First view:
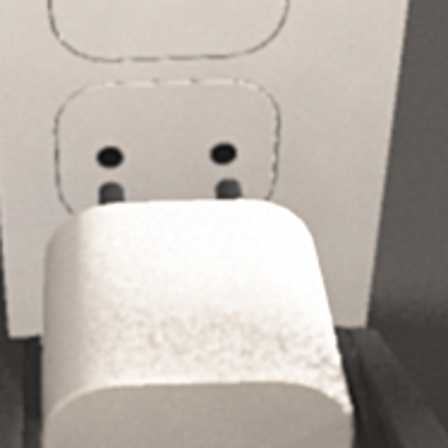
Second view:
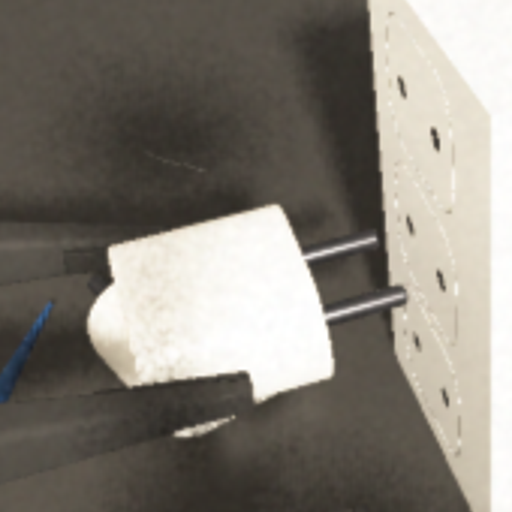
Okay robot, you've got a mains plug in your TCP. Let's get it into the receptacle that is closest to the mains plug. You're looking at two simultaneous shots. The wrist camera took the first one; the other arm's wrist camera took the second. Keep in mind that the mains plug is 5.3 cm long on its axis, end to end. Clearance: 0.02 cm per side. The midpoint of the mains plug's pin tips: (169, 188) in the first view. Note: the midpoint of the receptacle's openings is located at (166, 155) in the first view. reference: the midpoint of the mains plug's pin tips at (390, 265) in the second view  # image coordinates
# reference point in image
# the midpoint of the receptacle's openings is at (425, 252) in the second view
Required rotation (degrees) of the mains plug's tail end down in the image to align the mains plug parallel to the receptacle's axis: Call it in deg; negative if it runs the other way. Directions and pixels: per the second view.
-1
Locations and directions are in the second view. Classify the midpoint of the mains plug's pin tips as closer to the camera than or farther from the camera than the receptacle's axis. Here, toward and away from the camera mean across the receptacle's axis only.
Farther
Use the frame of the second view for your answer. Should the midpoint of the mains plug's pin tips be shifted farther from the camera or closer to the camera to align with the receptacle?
Closer
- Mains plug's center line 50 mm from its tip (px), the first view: (195, 427)
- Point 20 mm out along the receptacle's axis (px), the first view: (176, 231)
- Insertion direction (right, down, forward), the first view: [-0.01, -0.55, 0.83]
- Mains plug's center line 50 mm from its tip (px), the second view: (146, 331)
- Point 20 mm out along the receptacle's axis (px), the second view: (331, 276)
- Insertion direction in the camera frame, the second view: [0.94, -0.25, 0.24]
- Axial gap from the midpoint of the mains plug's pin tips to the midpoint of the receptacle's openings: 7.4 mm
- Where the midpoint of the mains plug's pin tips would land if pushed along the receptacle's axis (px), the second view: (425, 256)
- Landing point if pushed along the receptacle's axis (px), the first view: (166, 161)
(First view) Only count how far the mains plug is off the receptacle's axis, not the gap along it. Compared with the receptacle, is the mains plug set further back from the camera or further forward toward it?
Further back
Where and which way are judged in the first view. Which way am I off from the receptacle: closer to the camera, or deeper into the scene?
Deeper into the scene.
